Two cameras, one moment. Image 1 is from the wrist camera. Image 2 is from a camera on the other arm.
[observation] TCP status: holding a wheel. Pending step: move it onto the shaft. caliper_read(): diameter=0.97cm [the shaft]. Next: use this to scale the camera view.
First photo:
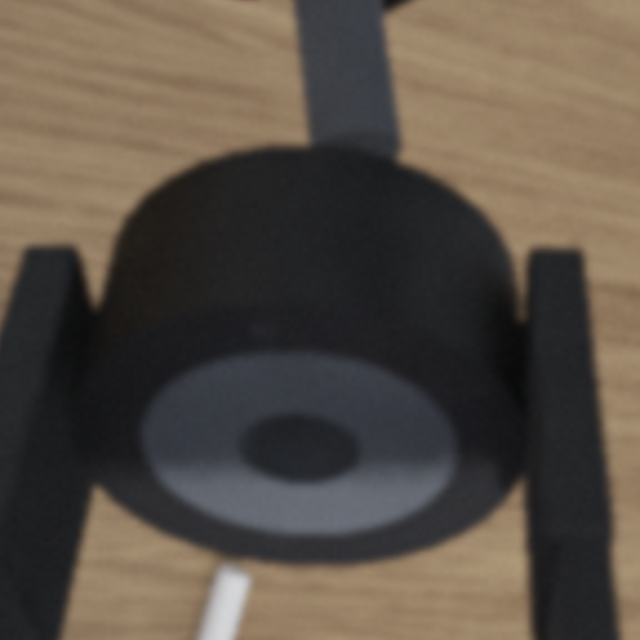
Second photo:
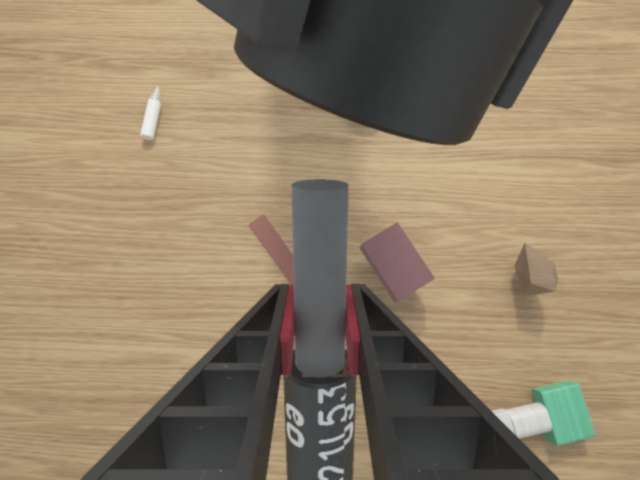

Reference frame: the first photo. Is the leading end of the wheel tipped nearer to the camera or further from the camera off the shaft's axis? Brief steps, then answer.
If it were straight, the wheel would be seen about 69° from end-on
It's seen about 49° from end-on
Its tail end leans 69 - 49 = 20° nearer to the camera, so its leading end points further from the camera
=> Further
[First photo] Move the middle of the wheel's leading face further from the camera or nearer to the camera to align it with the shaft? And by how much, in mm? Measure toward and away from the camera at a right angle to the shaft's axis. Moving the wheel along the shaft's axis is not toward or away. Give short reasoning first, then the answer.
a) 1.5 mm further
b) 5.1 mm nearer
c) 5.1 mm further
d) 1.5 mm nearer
The first photo: leading end at [314, 287], shaft at [356, 152]
The second photo: leading end at [354, 92], shaft at [320, 184]
Let g be the gap along the axis, d the offset away from the first photo's camera, and s the offset to the right in the first photo
s ≈ -5.8 mm
In the first photo it looks 12.4 mm out along the axis: 0.9 g + 0.44 d + 0.01 s = 12.4
In the second photo it looks 5.6 mm across the axis (right is positive): -0.57 d - 0.82 s = 5.6
Solving: g = 14.6 mm, d = -1.5 mm
=> a
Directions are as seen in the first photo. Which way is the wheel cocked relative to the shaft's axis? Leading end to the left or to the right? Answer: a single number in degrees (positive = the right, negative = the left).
+8
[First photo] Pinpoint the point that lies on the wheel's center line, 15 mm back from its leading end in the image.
[302, 415]
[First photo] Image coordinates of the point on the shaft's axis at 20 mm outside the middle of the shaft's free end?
[380, 337]
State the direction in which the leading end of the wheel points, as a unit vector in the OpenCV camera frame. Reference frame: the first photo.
[0.03, -0.68, 0.73]
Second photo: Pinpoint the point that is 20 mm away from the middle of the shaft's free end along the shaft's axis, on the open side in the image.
[320, 54]
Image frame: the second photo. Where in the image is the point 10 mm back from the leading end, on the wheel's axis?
[379, 25]
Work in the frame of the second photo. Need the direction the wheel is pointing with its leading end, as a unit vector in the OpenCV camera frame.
[-0.32, 0.80, 0.50]
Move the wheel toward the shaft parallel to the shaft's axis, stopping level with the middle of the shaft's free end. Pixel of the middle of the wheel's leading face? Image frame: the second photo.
[352, 182]
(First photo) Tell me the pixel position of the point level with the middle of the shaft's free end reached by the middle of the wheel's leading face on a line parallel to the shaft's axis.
[299, 153]
